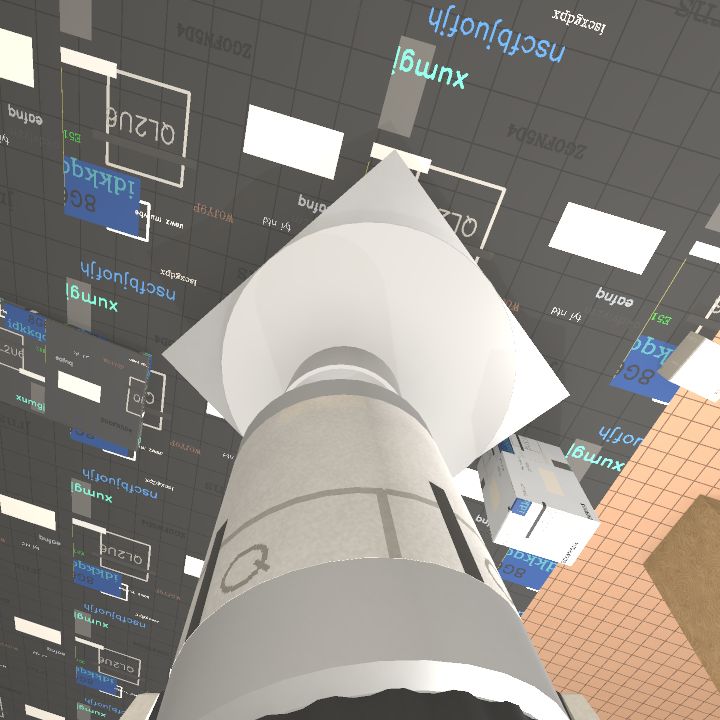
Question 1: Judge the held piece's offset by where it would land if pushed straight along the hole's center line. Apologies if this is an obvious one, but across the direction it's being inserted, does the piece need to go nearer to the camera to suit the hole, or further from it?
further
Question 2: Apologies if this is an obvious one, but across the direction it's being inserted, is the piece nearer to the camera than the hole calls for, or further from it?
nearer
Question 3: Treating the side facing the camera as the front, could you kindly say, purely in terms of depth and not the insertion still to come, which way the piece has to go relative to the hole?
Toward the back
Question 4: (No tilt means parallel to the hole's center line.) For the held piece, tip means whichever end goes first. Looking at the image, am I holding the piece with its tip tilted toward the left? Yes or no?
Yes
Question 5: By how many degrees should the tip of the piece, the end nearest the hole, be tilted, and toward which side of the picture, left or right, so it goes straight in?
6° to the right
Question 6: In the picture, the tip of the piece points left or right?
left
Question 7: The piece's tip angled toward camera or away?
toward
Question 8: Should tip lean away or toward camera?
away
